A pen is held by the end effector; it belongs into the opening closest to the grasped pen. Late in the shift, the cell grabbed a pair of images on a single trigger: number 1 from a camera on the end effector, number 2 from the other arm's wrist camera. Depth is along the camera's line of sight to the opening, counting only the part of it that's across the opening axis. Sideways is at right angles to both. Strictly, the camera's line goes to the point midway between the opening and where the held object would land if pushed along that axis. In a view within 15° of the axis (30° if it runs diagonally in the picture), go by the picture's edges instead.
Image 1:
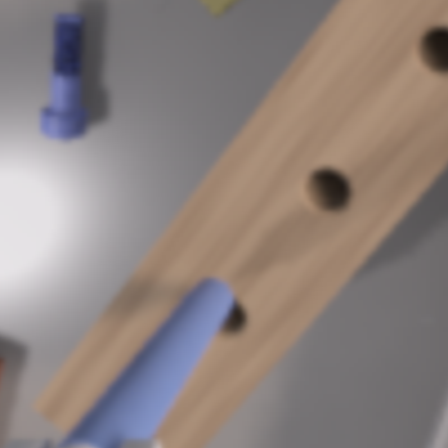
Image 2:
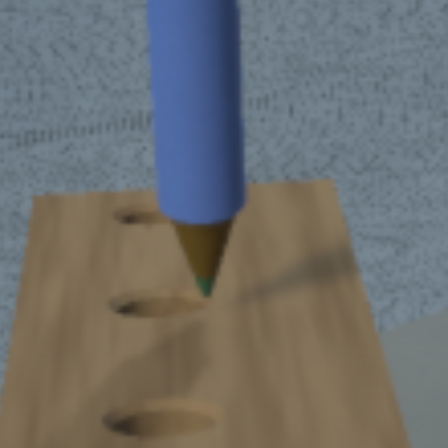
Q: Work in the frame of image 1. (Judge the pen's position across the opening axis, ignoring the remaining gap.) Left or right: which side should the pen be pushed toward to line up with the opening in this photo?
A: right
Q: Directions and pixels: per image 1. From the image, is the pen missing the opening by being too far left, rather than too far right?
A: Yes
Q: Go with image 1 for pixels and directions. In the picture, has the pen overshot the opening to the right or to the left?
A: It has overshot to the left.
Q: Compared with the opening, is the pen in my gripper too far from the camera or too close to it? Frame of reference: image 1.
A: It's too close to the camera.
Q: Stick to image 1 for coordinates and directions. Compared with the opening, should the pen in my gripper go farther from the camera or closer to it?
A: It should go farther from the camera.
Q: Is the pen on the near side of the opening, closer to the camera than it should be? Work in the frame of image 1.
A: Yes
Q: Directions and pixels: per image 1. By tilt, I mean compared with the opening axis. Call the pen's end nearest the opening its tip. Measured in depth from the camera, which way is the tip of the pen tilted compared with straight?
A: Away from the camera
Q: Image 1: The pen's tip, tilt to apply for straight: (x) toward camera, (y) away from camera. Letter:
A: x
